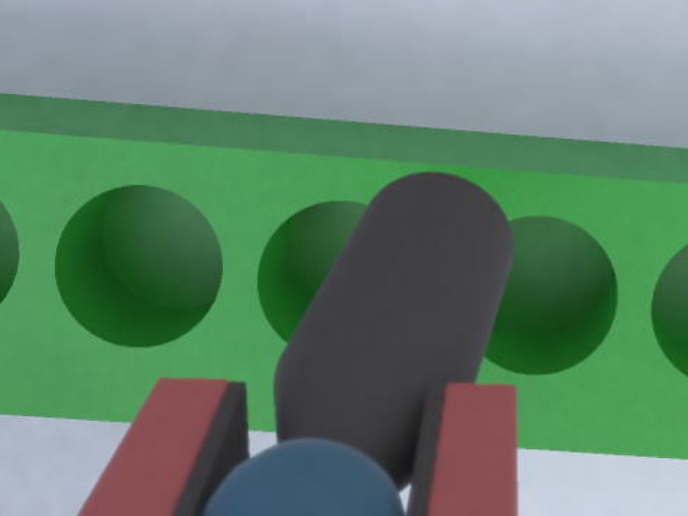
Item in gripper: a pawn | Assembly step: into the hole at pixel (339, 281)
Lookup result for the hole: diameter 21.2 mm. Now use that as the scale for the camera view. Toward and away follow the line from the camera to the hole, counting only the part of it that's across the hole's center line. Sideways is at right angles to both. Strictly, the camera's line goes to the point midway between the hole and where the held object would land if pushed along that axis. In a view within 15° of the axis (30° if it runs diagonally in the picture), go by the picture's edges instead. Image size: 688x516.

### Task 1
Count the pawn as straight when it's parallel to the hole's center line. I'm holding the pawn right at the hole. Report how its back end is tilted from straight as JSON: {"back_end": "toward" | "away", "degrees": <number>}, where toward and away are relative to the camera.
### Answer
{"back_end": "away", "degrees": 15}

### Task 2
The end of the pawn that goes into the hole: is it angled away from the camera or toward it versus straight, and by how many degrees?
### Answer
Toward the camera, 15°

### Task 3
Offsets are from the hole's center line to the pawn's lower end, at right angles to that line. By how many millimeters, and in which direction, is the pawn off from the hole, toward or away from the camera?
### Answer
16.3 mm toward the camera

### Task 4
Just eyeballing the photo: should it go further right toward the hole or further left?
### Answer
It should go further left.
